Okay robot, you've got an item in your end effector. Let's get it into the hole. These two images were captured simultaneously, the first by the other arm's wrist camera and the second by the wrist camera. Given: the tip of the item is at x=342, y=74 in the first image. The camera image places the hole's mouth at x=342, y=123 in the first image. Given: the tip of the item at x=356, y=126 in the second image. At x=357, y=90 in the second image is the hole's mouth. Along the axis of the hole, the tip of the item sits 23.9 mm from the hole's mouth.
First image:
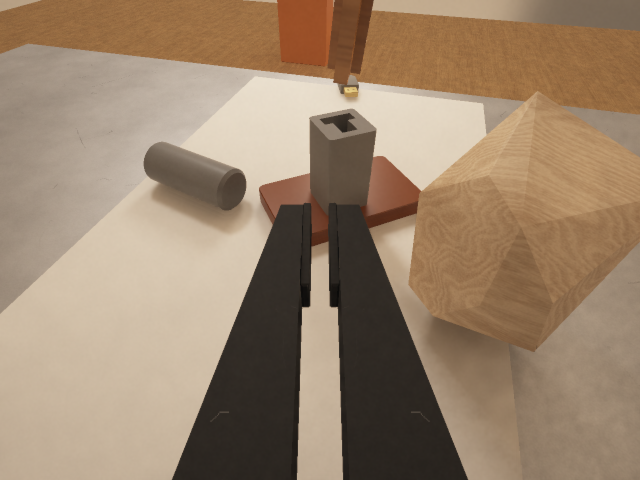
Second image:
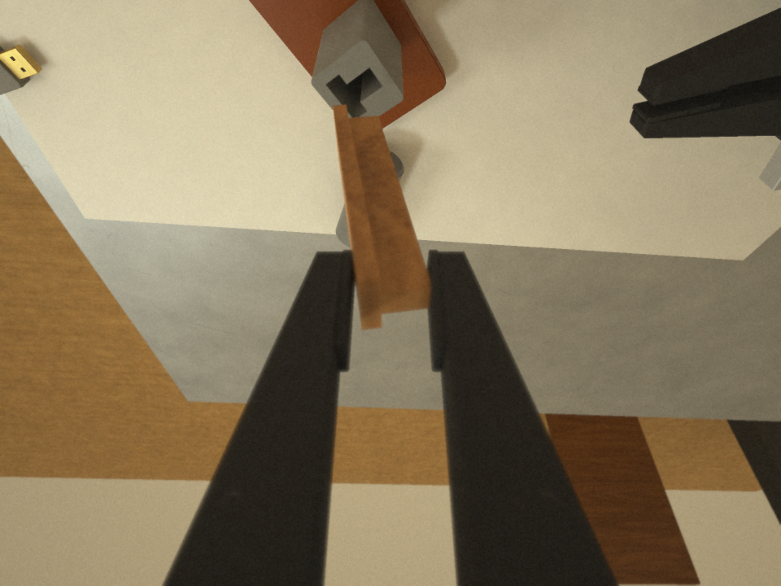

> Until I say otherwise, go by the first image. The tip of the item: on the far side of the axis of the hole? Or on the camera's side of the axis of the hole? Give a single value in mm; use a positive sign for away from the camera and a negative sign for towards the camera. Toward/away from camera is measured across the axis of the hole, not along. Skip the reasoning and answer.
-0.5

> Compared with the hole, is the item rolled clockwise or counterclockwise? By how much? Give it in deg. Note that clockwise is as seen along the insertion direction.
35 degrees clockwise

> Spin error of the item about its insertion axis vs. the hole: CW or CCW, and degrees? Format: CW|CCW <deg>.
CW 35

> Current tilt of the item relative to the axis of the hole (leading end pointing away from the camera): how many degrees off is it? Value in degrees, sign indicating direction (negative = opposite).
+9
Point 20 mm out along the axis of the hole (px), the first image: x=344, y=83
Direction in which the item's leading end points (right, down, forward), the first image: [-0.08, 0.58, 0.81]
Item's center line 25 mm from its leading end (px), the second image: x=364, y=160
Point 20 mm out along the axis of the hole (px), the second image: x=355, y=117
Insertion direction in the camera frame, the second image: [0.00, -0.79, 0.62]
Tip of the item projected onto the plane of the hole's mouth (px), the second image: x=359, y=93
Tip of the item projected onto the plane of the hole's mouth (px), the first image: x=340, y=123
